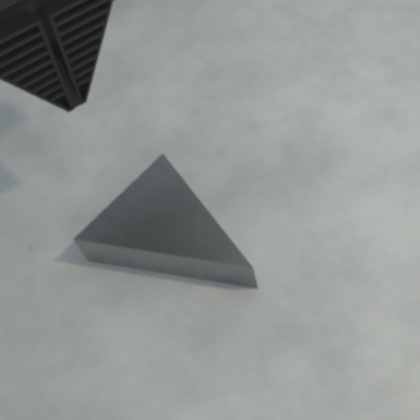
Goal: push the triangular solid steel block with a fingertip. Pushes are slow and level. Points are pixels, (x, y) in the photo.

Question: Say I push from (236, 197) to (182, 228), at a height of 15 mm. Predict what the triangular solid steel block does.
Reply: It slides, and turns clockwise by about 10° (seen from above).
